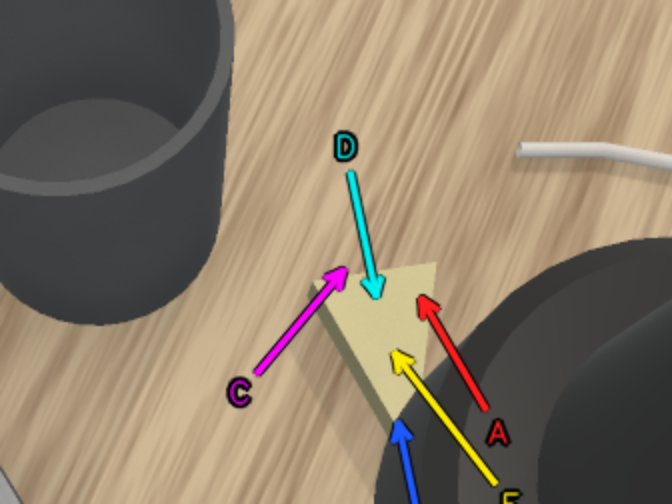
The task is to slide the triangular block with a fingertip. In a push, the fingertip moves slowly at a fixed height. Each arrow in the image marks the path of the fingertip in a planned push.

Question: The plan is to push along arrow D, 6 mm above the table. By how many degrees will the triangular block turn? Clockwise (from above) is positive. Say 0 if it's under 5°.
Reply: 0
